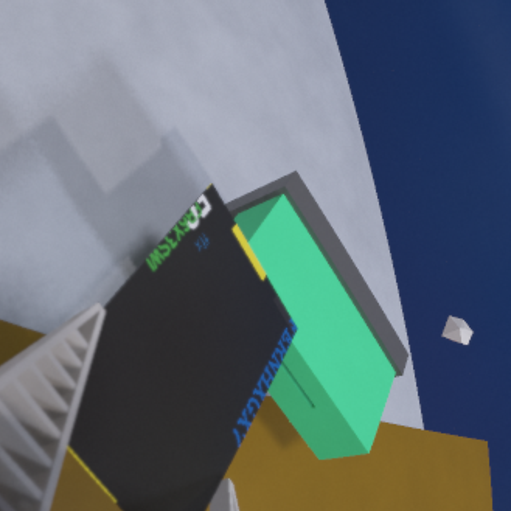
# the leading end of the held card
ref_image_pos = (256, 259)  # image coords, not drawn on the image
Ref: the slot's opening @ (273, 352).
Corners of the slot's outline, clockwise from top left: (228, 291), (232, 289), (315, 406), (310, 407)
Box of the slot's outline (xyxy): [228, 289, 315, 407]
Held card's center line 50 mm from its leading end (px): (182, 376)
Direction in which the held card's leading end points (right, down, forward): [0.42, -0.49, 0.77]
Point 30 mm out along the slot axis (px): (238, 414)

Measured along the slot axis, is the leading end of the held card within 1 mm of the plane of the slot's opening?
No
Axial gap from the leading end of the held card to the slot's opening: 4.9 mm
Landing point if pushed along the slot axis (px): (262, 250)

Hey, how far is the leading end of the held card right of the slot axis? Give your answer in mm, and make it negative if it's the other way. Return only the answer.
-19.7

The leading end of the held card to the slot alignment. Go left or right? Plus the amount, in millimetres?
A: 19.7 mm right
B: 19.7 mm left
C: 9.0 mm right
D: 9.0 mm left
A

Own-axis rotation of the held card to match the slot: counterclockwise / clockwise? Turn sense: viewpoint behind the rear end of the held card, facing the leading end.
Counterclockwise

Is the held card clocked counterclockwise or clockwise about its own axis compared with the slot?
Clockwise

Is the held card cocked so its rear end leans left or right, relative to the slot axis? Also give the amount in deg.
Right, 1 degree

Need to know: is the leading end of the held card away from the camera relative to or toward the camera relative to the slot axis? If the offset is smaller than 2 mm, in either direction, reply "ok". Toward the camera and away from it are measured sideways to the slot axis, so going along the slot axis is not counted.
Toward
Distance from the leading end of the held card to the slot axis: 41.2 mm
